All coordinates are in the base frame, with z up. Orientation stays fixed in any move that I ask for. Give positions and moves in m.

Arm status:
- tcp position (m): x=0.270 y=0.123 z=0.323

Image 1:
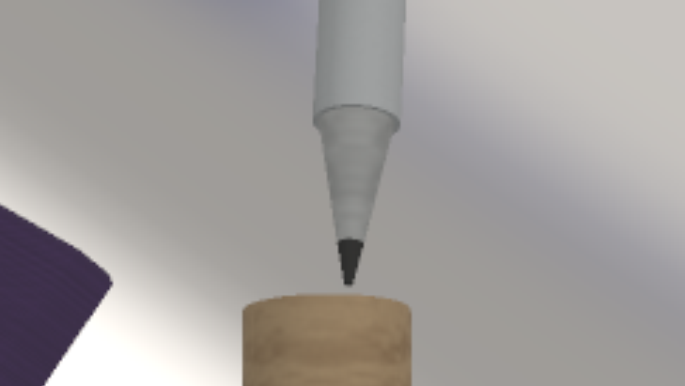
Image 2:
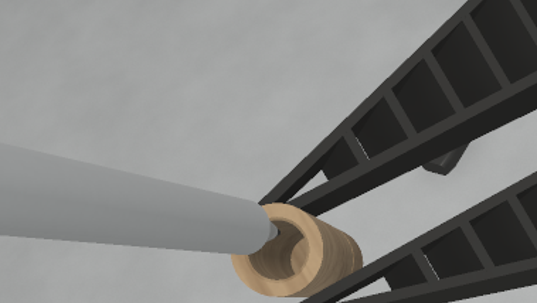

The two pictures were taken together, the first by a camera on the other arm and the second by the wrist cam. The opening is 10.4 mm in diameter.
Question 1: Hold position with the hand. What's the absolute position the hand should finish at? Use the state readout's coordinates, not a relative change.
x=0.270 y=0.123 z=0.323
